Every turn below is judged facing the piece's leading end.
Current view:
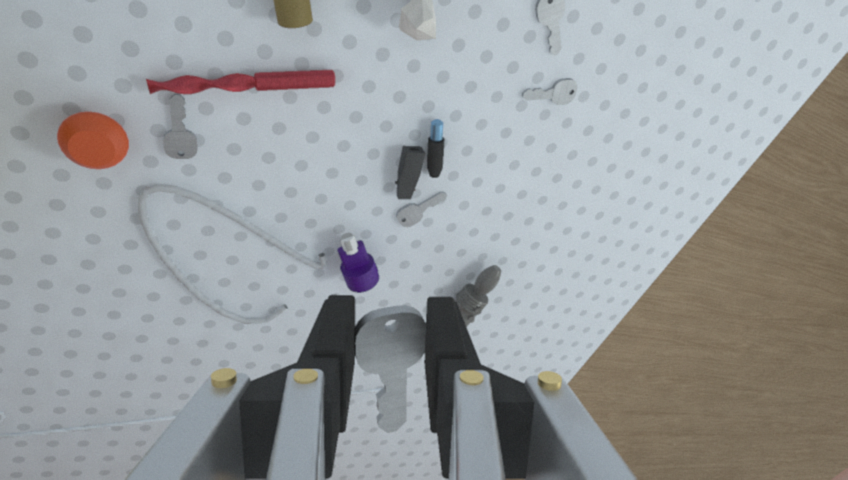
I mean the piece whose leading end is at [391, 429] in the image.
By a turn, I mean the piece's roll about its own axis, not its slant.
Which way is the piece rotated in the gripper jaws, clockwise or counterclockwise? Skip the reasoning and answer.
Clockwise
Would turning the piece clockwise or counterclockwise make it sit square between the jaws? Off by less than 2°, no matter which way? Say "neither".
Counterclockwise
